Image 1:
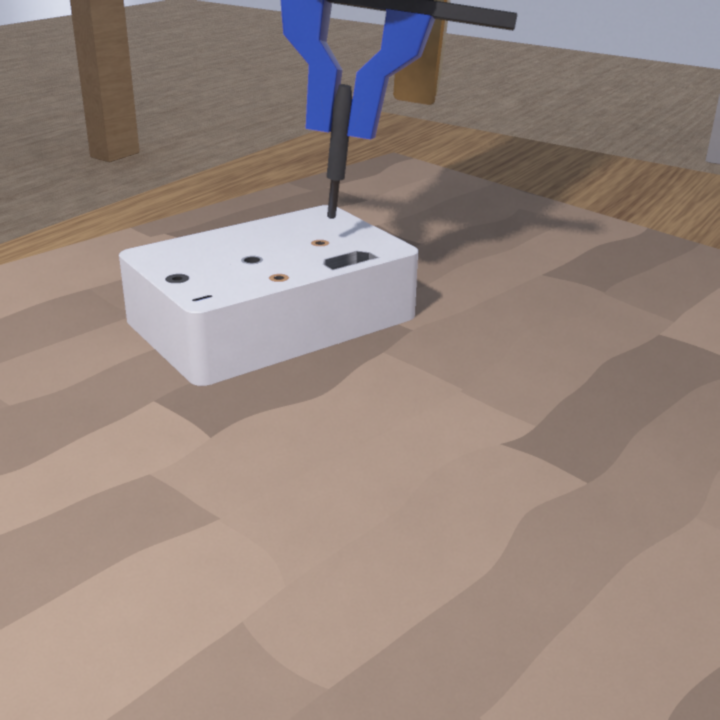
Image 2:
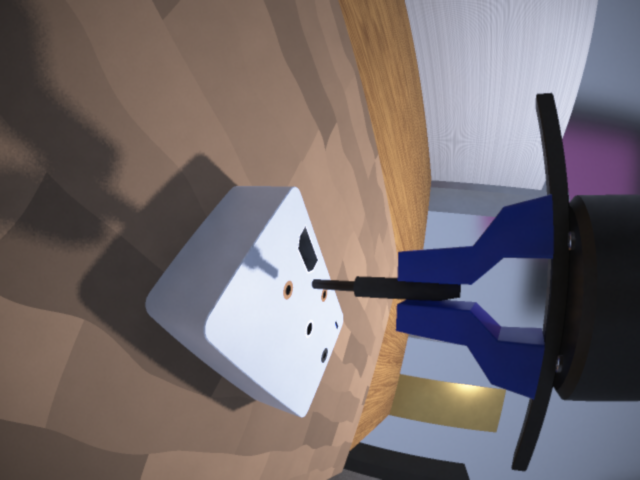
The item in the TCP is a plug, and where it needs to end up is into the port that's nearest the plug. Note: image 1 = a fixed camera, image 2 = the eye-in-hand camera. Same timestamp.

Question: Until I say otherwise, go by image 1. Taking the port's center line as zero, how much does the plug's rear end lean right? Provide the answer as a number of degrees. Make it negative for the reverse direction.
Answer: 5
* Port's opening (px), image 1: [320, 243]
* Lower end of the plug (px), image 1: [331, 217]
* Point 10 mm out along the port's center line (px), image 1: [320, 221]
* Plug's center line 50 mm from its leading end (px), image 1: [343, 100]
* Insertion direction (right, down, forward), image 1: [-0.02, 0.87, 0.49]
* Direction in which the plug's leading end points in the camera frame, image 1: [-0.11, 0.86, 0.50]
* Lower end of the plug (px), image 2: [312, 283]
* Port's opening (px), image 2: [288, 290]
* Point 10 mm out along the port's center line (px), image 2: [309, 294]
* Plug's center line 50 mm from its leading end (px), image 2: [444, 290]
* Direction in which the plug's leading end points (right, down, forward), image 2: [-0.91, 0.00, 0.42]
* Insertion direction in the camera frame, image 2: [-0.90, -0.10, 0.41]
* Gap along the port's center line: 11.5 mm
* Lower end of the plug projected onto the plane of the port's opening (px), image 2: [287, 279]
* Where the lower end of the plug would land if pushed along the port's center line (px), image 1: [331, 243]

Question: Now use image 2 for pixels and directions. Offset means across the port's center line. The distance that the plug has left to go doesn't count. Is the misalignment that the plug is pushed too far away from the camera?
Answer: No
